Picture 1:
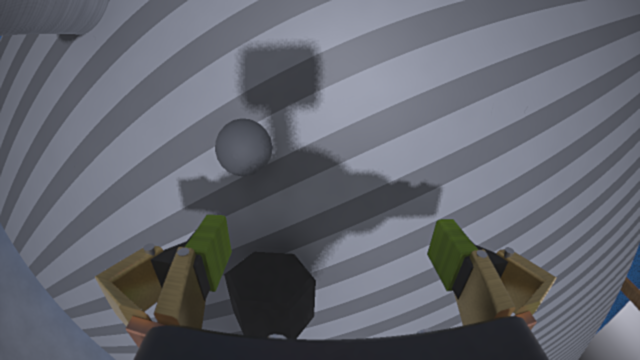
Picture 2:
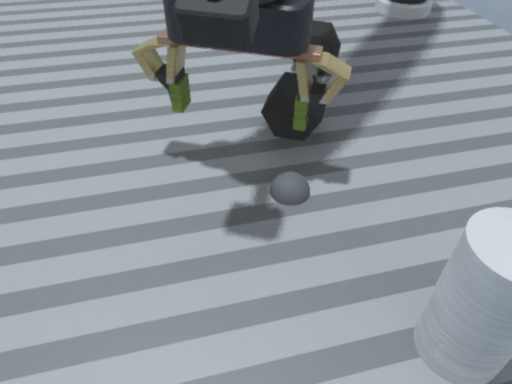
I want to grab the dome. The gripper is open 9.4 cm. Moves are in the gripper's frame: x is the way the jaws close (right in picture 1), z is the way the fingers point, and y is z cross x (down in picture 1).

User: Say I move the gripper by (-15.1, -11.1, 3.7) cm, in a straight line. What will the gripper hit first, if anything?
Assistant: The cylinder

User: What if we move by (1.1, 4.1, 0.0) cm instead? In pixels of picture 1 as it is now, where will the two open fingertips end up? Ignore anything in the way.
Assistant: (260, 298) and (428, 295)

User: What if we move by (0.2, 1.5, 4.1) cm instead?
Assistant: (253, 217) and (404, 220)

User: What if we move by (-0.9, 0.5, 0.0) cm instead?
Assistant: (213, 243) and (412, 247)

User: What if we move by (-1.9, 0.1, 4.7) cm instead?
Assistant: (222, 191) and (374, 195)

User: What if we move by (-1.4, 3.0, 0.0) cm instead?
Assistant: (213, 279) and (392, 284)

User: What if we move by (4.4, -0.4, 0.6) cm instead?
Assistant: (325, 223) and (496, 220)
